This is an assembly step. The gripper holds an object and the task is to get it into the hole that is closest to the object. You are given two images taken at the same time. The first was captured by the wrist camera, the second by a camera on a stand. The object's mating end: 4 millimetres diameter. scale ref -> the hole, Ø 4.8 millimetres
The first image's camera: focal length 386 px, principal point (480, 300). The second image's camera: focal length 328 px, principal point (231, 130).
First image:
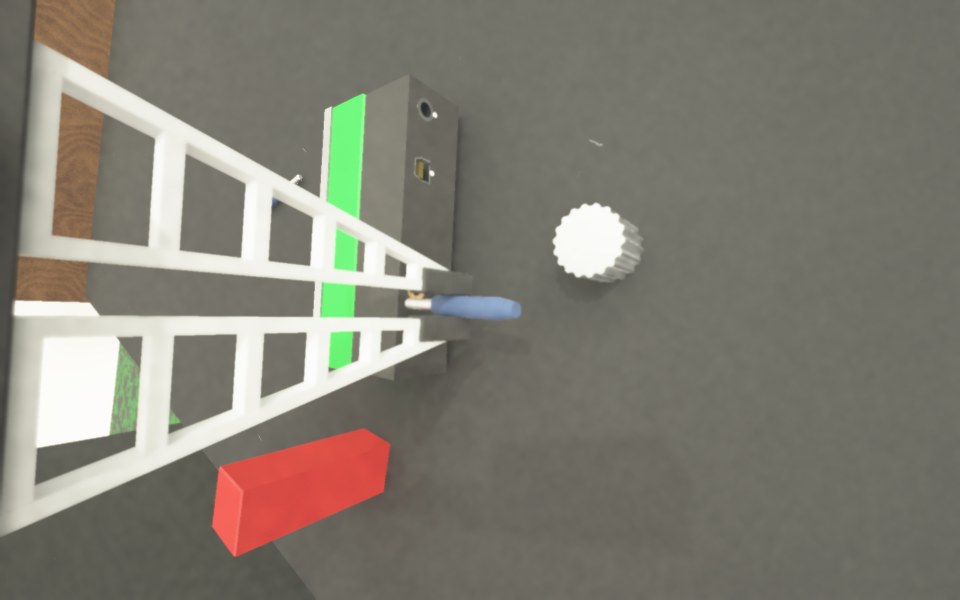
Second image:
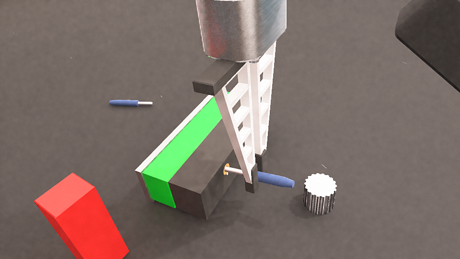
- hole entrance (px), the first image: (416, 290)
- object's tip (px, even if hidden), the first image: (408, 303)
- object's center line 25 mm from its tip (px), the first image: (451, 306)
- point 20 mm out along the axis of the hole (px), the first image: (453, 290)
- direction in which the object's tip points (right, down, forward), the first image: [-0.71, -0.03, 0.70]
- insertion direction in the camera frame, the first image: [-0.80, -0.03, 0.60]
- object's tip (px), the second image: (225, 169)
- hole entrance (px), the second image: (226, 169)
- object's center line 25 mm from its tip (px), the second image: (255, 175)
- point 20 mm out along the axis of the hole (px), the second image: (249, 176)
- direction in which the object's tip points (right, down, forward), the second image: [-0.86, -0.13, 0.50]
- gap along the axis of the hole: 2.7 mm
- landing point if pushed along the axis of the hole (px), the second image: (222, 167)
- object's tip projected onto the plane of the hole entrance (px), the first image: (403, 303)
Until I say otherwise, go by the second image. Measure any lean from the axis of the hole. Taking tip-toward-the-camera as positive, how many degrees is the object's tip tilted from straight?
-6 degrees
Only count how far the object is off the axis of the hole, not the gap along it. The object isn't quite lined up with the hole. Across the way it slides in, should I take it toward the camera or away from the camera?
away
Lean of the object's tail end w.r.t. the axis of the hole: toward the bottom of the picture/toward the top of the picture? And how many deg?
up, 4°
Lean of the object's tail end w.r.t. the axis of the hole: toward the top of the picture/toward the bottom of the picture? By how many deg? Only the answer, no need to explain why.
up, 4°
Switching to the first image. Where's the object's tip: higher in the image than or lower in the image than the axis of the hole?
lower
